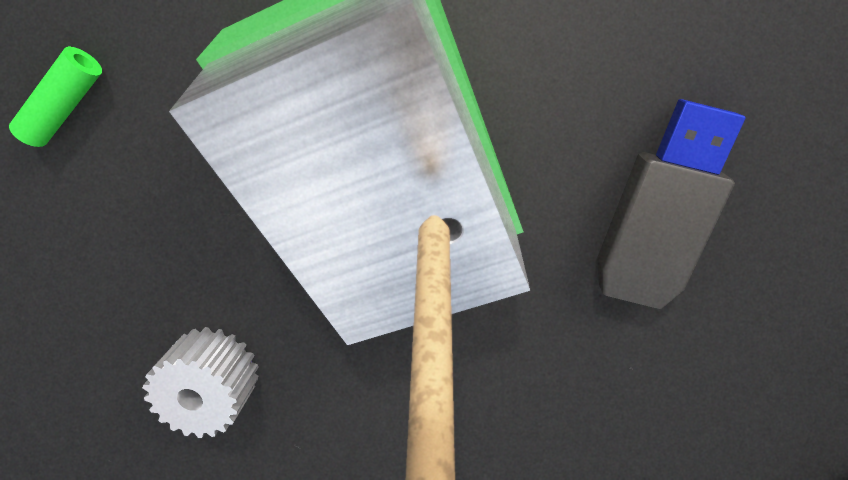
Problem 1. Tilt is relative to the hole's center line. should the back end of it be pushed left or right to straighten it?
right

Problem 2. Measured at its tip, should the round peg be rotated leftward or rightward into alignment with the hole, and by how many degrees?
Leftward, 2°

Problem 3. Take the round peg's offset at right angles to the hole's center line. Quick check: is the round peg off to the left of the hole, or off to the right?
It's off to the left.

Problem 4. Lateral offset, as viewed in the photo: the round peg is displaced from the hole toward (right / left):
Left

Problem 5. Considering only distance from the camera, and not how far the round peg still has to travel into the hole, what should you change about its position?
Move it farther from the camera

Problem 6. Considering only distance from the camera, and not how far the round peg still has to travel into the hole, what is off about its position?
It is too close to the camera
